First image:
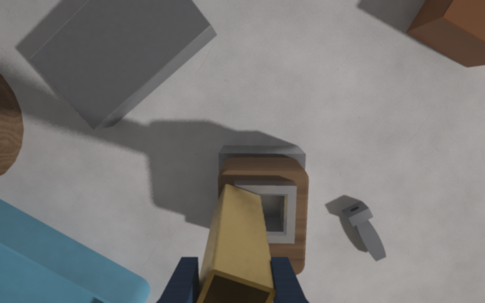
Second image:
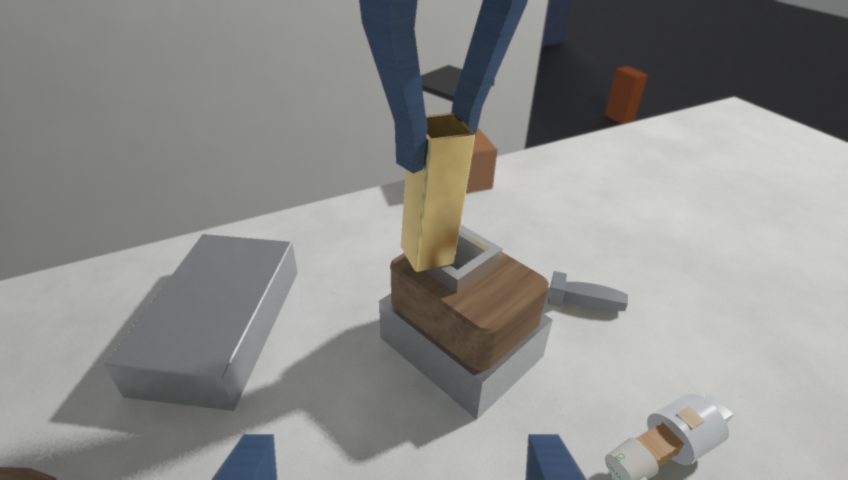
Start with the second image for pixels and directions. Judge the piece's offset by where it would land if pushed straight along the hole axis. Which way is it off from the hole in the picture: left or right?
Left
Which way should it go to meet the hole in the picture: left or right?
Right
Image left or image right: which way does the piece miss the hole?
Image left
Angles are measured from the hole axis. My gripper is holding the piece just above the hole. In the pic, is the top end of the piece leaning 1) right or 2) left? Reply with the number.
1
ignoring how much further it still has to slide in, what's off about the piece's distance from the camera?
it's too close
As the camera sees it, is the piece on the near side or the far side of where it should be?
the near side
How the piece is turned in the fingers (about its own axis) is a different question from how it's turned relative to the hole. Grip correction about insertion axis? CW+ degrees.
-21°
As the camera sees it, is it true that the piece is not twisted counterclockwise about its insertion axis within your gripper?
Yes
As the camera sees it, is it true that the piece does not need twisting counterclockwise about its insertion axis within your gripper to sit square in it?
No
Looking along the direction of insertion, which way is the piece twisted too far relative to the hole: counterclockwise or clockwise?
clockwise
